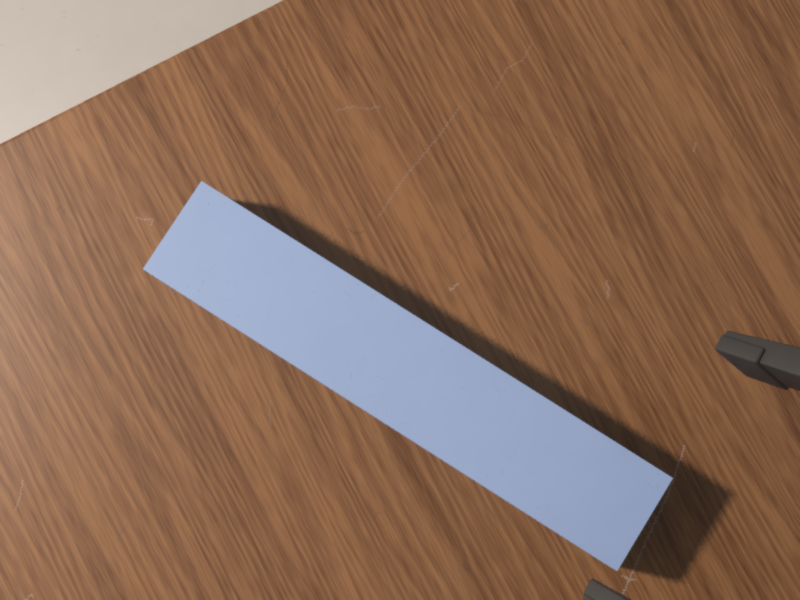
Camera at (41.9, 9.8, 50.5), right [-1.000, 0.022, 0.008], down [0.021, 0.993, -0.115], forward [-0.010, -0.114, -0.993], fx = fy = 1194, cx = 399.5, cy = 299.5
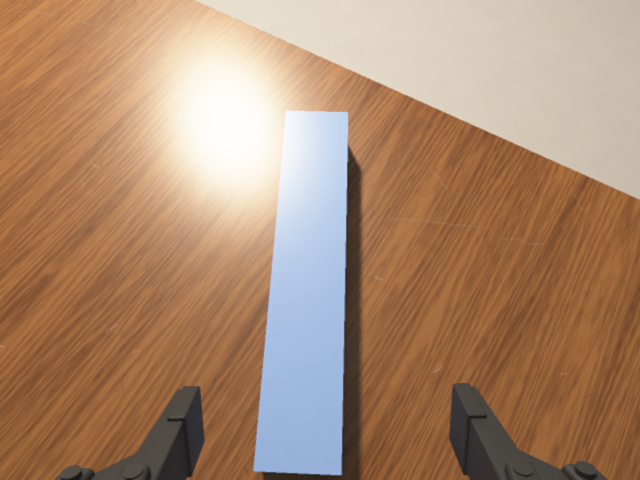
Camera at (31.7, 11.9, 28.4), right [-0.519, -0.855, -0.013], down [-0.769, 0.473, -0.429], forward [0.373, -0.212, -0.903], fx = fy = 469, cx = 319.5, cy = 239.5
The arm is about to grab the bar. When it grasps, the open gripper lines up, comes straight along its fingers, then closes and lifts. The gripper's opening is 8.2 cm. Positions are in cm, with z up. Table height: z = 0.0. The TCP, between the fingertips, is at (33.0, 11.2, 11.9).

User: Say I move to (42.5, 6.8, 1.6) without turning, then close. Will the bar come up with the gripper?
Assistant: Yes

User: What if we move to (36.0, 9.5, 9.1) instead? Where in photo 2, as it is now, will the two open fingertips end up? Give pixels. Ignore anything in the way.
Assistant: (224, 333) and (421, 330)

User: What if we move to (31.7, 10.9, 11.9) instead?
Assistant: (225, 443) and (480, 441)

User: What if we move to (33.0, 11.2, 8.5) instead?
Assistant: (223, 421) and (429, 420)

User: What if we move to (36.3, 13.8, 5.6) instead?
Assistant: (152, 392) and (327, 391)
